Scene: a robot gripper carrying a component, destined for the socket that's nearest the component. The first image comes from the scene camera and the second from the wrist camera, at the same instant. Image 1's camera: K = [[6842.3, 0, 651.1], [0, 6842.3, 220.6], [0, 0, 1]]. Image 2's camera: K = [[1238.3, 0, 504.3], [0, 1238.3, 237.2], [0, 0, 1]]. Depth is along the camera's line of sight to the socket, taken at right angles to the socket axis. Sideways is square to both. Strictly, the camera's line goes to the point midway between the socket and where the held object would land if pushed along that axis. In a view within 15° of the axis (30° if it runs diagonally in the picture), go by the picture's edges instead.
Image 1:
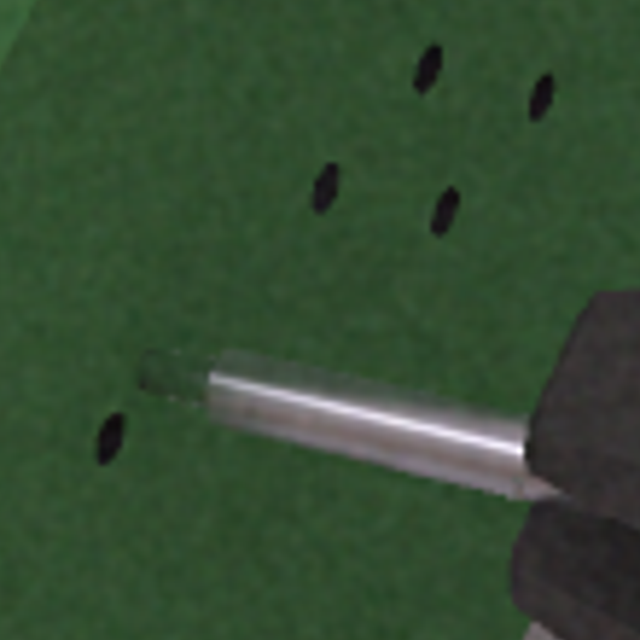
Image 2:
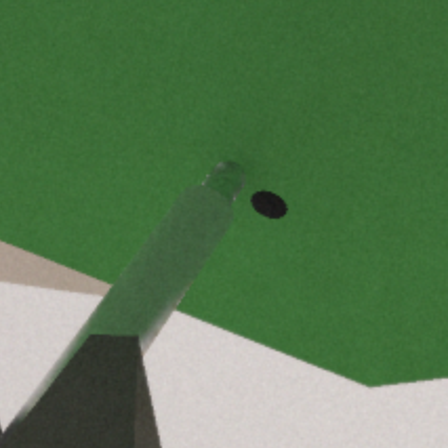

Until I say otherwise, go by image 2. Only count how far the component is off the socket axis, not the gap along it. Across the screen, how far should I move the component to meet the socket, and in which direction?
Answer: 4.9 mm to the right
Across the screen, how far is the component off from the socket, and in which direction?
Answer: 4.9 mm to the left
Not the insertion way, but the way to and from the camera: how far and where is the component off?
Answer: 2.6 mm too close to the camera
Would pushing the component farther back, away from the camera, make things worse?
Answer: No
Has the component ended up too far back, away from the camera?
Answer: No
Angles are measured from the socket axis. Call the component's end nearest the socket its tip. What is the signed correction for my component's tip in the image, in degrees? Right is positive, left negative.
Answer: -5.0°
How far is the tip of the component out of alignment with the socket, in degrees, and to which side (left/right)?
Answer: 5.0 degrees, right
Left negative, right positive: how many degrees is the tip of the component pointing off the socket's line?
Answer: 5.0°
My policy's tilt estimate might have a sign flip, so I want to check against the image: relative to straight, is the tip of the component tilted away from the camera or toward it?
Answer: The tip is tilted away from the camera.
